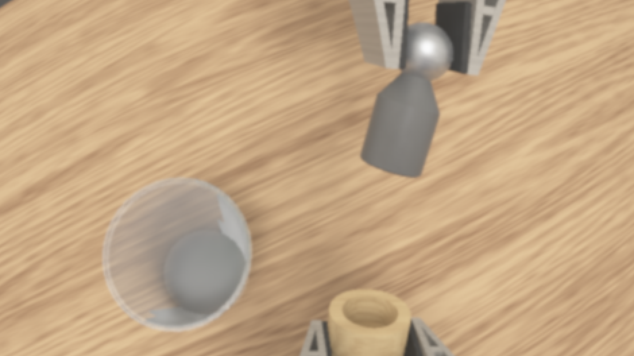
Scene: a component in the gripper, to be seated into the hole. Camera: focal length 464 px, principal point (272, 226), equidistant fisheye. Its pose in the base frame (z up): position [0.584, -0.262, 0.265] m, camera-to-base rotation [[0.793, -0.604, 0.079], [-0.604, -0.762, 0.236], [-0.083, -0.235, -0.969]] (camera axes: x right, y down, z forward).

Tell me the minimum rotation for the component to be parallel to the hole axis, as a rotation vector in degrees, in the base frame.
[-3, -7, 9]
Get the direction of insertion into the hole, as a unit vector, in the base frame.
[-0.52, -0.59, -0.61]
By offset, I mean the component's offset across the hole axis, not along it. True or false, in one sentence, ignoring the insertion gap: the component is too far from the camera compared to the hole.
False, it is not too far from the camera.
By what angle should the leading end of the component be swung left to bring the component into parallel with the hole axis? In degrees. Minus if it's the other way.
-11
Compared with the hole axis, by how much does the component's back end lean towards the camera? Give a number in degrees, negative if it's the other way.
-5
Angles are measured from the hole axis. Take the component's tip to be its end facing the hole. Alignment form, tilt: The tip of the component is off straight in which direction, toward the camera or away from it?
The tip is off straight by 5° toward the camera.
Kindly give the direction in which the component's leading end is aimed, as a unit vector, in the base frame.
[-0.69, -0.46, -0.56]
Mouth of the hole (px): (370, 311)
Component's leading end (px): (390, 166)
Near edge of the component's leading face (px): (390, 173)
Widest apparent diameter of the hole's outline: 56 px
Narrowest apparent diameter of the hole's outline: 32 px
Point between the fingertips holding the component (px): (420, 67)
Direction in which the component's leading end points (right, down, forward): [-0.22, 0.90, 0.38]
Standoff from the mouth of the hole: 45 mm
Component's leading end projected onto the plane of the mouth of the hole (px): (372, 314)
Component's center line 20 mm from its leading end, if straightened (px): (396, 88)
